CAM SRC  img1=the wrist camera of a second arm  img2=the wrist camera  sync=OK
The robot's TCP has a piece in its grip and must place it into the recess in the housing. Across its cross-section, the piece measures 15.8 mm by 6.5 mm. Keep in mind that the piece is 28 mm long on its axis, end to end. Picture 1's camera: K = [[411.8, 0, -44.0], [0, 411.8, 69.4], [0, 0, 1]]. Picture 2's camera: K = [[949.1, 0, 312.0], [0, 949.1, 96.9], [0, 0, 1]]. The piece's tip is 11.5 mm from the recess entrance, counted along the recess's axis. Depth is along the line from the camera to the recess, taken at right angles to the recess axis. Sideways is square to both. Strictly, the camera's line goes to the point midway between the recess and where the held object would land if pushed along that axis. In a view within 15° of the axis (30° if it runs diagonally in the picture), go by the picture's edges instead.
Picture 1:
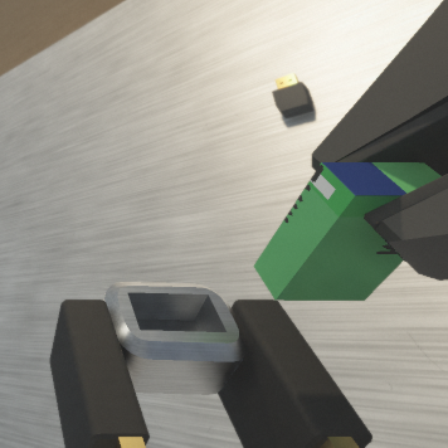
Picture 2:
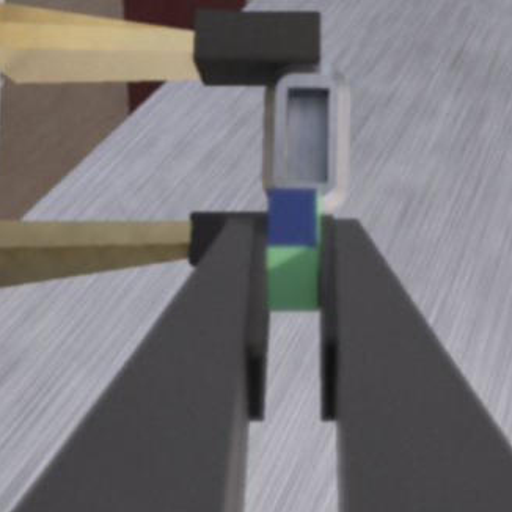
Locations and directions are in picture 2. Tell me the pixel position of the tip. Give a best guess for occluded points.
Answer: (300, 253)
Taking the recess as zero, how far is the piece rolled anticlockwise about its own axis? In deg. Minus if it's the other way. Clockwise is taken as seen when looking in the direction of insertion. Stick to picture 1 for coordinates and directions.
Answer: 1
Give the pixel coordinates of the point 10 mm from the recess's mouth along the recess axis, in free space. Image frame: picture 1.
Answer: (189, 282)
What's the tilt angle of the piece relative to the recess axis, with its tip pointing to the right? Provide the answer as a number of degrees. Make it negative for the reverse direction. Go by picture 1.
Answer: -1
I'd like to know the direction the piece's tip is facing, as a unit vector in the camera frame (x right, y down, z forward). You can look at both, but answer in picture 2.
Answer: [0.03, 0.18, 0.98]
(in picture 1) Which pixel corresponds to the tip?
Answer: (306, 283)
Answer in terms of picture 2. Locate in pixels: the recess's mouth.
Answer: (307, 134)
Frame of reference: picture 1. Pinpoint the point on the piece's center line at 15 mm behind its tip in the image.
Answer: (347, 231)
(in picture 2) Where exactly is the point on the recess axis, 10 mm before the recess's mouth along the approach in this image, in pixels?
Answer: (306, 125)
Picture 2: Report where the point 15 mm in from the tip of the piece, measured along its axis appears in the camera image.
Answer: (296, 251)
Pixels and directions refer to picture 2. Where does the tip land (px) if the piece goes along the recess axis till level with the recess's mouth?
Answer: (301, 254)
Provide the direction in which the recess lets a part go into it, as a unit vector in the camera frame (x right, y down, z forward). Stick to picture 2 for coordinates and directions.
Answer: [0.00, 0.18, 0.98]
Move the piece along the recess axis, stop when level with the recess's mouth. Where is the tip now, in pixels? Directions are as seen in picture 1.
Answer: (281, 317)
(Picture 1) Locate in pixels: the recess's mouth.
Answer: (175, 311)
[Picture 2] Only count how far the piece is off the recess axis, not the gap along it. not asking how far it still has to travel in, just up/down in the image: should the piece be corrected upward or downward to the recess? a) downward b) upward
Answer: b
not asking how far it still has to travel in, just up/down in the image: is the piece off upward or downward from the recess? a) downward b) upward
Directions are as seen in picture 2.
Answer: a
